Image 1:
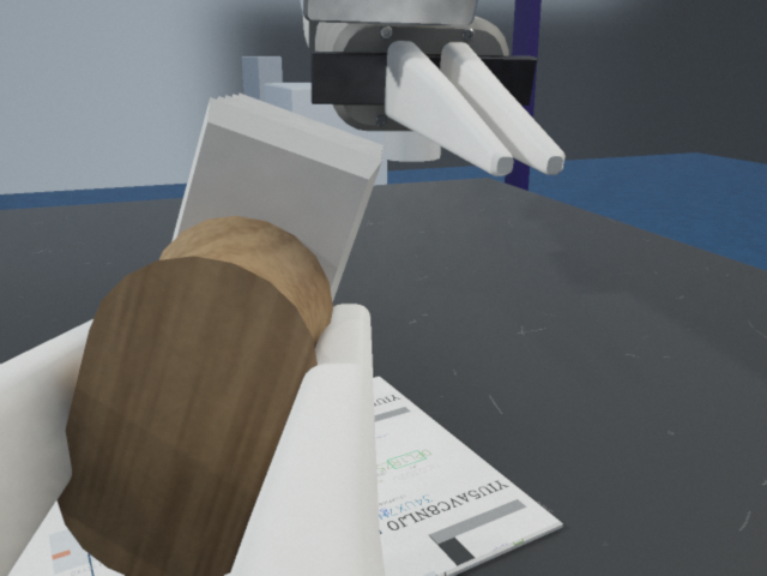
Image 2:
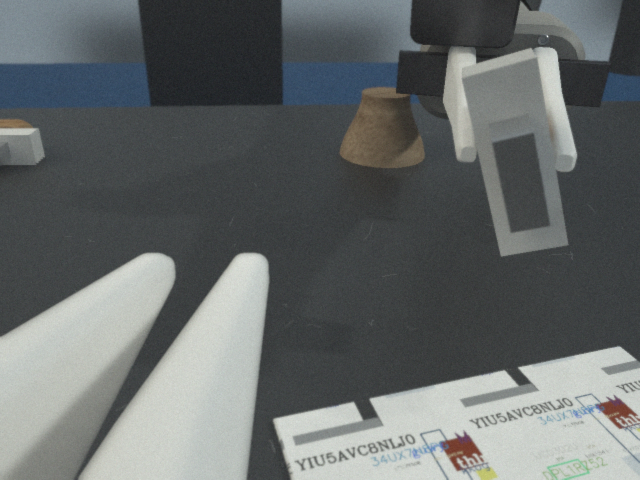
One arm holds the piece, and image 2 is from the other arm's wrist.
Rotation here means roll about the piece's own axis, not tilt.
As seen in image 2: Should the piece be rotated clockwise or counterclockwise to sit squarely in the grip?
Clockwise
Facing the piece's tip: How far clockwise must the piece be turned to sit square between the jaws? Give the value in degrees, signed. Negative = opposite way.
20
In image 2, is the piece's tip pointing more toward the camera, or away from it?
Toward
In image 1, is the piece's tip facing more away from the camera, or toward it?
Away
